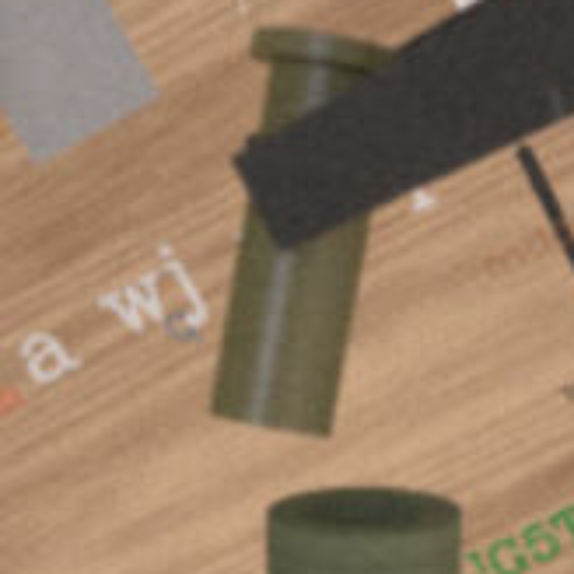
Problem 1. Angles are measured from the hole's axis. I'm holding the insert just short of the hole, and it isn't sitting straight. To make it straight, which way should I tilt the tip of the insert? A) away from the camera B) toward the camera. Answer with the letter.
A

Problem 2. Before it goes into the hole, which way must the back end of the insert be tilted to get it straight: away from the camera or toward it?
The back end must be tilted 9.4° toward the camera.

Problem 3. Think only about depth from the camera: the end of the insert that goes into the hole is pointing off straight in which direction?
Toward the camera

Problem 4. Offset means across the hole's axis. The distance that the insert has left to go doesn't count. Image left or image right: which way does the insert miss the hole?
Image left

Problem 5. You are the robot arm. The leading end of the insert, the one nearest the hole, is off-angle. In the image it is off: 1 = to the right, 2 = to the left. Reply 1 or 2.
2
